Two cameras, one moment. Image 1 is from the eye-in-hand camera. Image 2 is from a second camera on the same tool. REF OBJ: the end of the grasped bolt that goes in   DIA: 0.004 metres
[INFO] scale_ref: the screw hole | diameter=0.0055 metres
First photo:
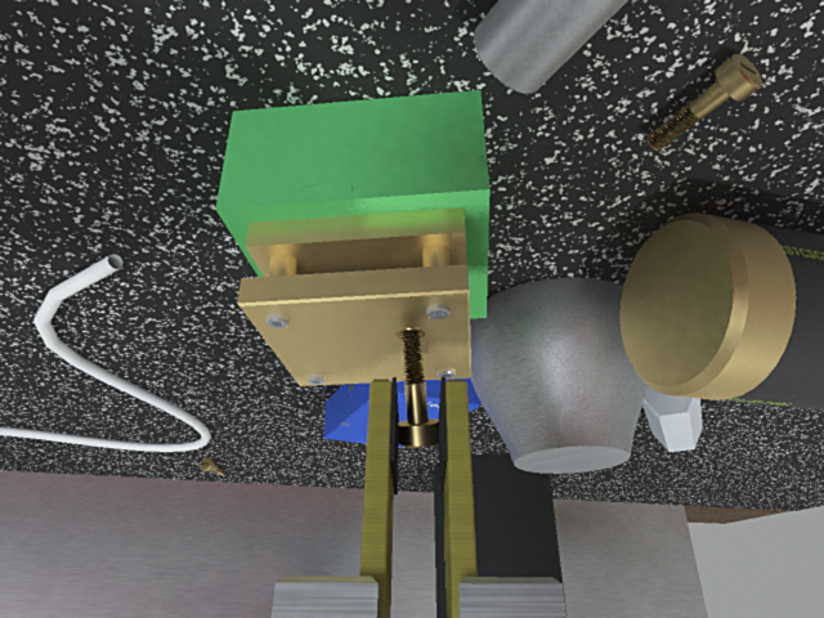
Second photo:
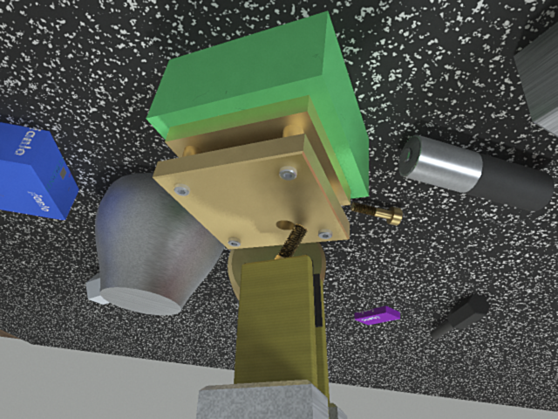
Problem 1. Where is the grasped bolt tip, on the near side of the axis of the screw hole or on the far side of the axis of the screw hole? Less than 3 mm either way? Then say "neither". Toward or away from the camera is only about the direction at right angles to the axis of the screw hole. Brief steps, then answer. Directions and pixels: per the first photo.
The first photo: tip at [410, 328], screw hole at [410, 334]
The second photo: tip at [301, 227], screw hole at [285, 225]
Let g be the gap along the axis, d the offset away from the first photo's camera, and s the offset to the right in the first photo
s ≈ 0.0 mm
In the first photo it looks -1.2 mm out along the axis: 0.9 g + 0.43 d = -1.2
In the second photo it looks 4.5 mm across the axis (right is positive): -0.94 d + 0.34 s = 4.5
Solving: g = 1.0 mm, d = -4.8 mm
Answer: near side

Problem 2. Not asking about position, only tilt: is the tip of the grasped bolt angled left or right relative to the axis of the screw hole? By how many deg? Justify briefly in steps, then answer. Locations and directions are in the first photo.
Tip at [410, 328]
20 mm back along its center line: [419, 437]
If it were straight, that would be at [411, 435]
The difference has a component of 7.9 px right
At about 5.73 px/mm, that's 7.9 / 5.73 = 1.4 mm
Its tail end leans asin(1.4 / 20) = 4° that way, so its tip points left
Answer: left, 4°

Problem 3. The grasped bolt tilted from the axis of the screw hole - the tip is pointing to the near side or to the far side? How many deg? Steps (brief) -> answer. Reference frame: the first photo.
If it were straight, the grasped bolt would be seen about 64° from end-on
It's seen about 91° from end-on
Its tail end leans 91 - 64 = 27° to the far side, so its tip points to the near side
Answer: near side, 27°
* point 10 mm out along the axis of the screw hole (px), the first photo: [410, 384]
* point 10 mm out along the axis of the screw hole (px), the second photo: [281, 257]
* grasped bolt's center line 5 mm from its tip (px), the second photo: [292, 242]
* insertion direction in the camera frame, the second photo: [0.12, -0.84, 0.52]
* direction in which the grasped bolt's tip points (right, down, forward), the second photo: [0.51, -0.82, 0.27]
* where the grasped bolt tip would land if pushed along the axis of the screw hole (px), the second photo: [302, 224]
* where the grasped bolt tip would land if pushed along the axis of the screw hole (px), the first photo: [410, 323]

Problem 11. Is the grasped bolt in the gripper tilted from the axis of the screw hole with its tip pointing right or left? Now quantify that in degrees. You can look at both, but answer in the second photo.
right, 24°

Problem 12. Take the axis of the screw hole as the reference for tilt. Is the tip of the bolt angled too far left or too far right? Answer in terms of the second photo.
Too far right

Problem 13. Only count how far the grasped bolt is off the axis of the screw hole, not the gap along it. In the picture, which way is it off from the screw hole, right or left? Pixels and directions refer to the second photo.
right

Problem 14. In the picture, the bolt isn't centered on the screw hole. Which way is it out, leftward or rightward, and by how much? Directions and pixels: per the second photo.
Rightward, 4.5 mm
